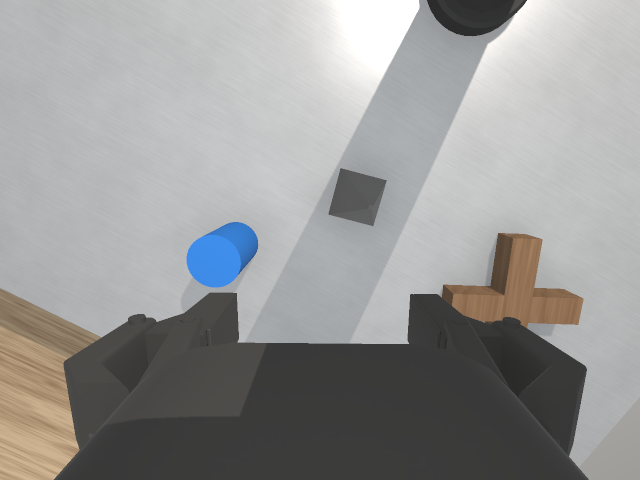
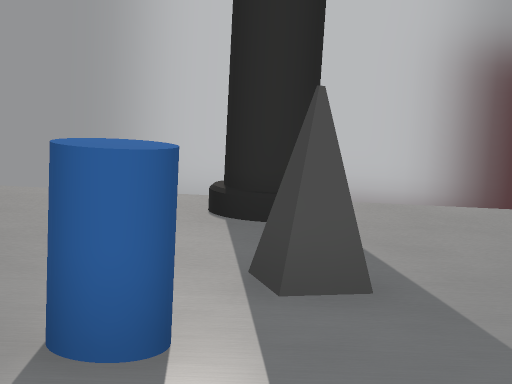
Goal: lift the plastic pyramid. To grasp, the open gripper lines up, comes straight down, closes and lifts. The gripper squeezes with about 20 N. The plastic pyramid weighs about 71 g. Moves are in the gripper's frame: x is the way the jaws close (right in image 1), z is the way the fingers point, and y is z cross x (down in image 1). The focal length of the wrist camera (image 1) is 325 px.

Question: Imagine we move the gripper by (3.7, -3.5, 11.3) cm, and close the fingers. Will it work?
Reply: No.

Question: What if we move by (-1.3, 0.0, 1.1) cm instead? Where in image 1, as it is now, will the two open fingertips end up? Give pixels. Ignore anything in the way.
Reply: (214, 304) and (371, 305)

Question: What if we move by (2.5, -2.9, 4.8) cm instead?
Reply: (308, 223) and (437, 223)
